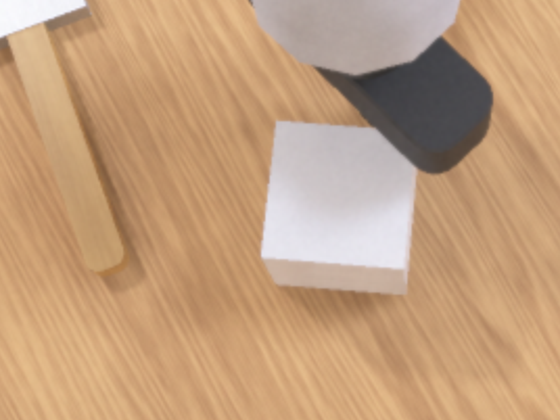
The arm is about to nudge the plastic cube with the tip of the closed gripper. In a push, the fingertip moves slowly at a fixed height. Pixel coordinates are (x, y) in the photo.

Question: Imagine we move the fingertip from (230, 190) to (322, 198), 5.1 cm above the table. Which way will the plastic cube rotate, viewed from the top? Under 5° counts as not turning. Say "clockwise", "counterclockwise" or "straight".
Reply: straight
